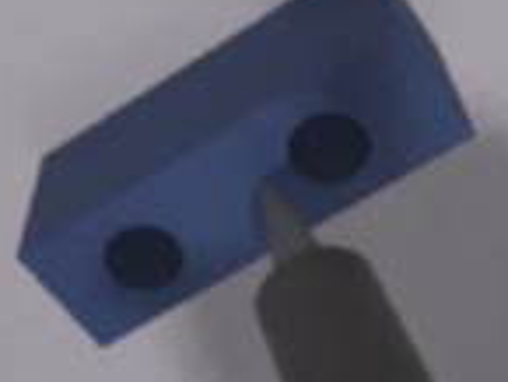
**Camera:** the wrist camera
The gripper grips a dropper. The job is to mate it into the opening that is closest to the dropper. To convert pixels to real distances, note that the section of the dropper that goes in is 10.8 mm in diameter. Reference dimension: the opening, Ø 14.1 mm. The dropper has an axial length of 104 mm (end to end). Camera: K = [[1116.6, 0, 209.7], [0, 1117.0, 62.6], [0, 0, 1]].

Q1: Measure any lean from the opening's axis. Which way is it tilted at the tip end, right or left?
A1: left
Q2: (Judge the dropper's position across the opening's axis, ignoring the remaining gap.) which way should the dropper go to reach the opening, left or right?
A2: right
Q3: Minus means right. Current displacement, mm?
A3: 11.2 mm
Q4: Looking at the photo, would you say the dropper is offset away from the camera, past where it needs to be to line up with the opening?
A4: Yes
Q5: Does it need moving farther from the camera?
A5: No.
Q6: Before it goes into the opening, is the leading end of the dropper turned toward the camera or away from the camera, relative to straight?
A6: toward
